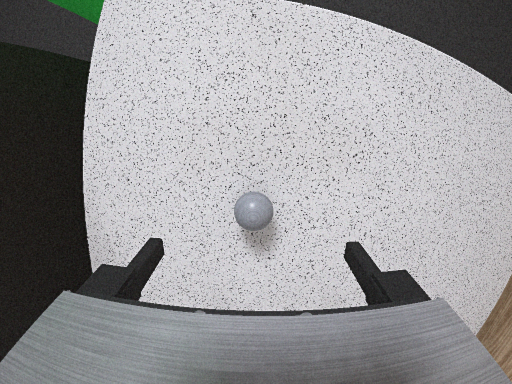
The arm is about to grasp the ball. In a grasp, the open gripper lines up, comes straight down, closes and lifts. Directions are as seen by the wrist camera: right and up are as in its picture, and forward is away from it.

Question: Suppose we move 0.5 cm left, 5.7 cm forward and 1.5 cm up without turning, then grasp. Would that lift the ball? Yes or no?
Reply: No

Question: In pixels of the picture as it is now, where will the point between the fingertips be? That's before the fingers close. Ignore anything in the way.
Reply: (248, 215)
